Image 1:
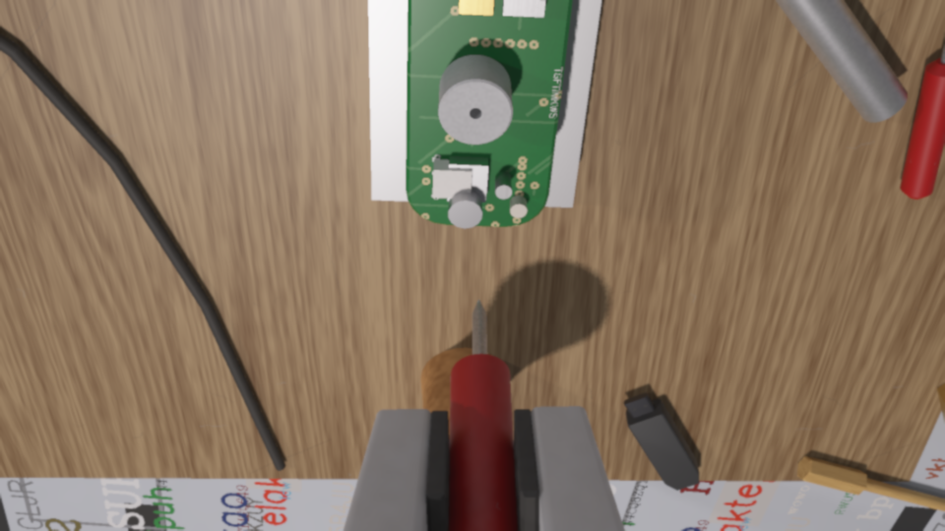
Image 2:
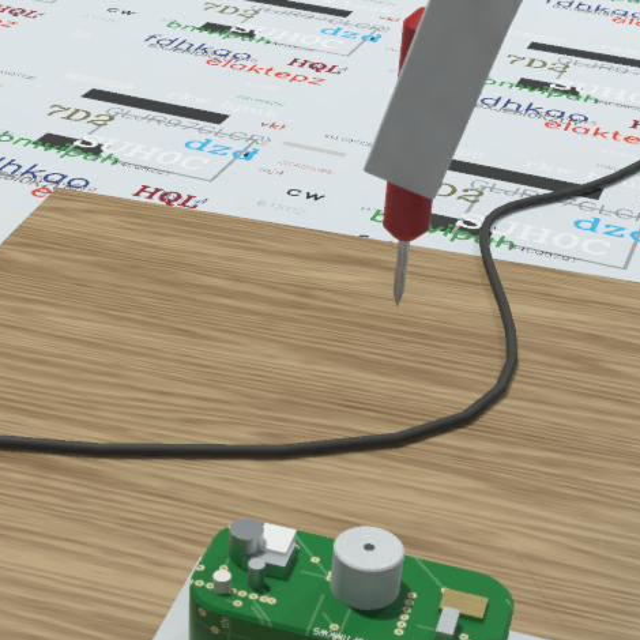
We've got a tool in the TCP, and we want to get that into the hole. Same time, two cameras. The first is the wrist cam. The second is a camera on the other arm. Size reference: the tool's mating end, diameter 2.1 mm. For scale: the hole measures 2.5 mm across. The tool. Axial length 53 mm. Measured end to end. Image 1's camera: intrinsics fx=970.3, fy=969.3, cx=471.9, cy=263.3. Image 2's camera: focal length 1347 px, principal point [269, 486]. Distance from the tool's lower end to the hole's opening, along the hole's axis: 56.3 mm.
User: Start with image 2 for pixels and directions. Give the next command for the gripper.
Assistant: It's lined up and straight, so guide it straight in.
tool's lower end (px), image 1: [479, 300]
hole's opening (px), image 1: [475, 113]
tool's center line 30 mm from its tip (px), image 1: [481, 455]
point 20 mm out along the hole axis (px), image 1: [476, 169]
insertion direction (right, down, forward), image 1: [-0.01, -0.62, 0.79]
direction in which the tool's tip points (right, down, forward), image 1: [-0.01, -0.62, 0.79]
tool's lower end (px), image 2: [396, 305]
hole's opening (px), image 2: [369, 547]
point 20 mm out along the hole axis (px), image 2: [378, 468]
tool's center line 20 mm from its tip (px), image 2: [408, 203]
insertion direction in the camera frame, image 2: [-0.04, 0.80, 0.60]
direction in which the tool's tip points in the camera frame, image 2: [-0.04, 0.80, 0.60]
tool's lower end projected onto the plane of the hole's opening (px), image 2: [369, 547]
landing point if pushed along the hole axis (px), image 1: [475, 113]
